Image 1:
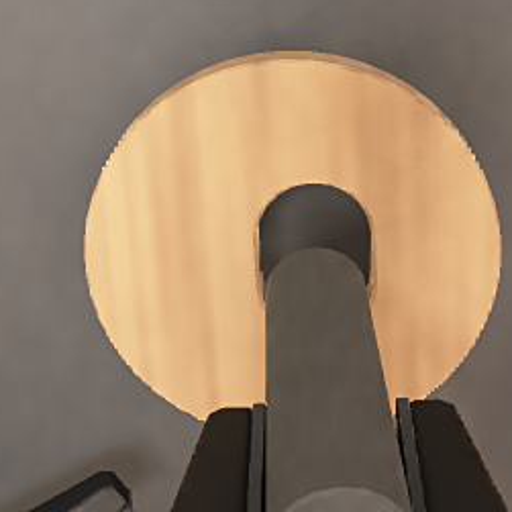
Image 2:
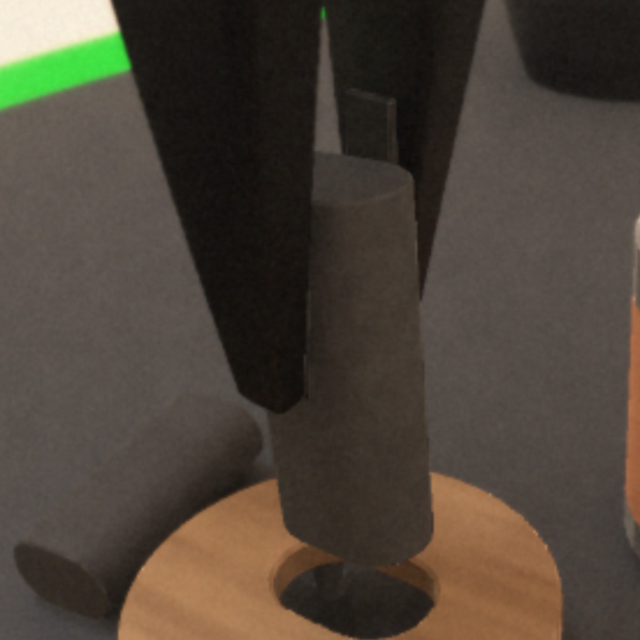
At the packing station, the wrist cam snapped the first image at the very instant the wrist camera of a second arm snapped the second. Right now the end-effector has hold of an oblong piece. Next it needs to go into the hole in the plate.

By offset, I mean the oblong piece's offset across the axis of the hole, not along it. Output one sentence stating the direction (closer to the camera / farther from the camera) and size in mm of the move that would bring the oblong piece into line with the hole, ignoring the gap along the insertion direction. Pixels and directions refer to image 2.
Move it 2 mm farther from the camera.

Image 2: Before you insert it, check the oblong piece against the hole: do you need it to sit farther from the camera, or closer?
Farther

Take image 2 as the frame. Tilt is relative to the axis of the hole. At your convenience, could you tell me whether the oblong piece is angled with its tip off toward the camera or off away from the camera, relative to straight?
Toward

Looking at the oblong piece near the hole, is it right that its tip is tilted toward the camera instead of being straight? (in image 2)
Yes

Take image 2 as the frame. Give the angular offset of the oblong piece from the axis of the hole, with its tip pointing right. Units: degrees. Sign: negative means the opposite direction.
-1

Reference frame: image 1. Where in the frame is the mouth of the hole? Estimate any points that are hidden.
(315, 261)

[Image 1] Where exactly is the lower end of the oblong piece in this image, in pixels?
(317, 317)

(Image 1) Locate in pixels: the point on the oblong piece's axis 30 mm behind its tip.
(332, 471)

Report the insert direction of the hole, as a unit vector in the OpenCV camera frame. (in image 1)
[0.02, -0.25, 0.97]

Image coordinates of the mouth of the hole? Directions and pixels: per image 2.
(352, 583)

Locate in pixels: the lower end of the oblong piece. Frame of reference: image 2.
(357, 525)

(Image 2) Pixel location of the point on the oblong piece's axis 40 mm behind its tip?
(325, 223)

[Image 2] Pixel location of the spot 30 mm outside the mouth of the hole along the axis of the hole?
(323, 390)

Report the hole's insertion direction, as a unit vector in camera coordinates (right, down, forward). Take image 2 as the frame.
[0.04, 0.81, 0.59]

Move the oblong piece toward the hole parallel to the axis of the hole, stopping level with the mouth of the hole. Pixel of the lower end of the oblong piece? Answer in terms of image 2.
(366, 590)

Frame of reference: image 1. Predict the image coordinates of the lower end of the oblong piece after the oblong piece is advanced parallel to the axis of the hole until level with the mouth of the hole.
(315, 277)

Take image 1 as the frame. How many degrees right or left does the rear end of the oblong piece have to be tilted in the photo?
2° left.

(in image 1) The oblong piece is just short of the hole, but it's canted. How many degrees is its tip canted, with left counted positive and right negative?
+2°
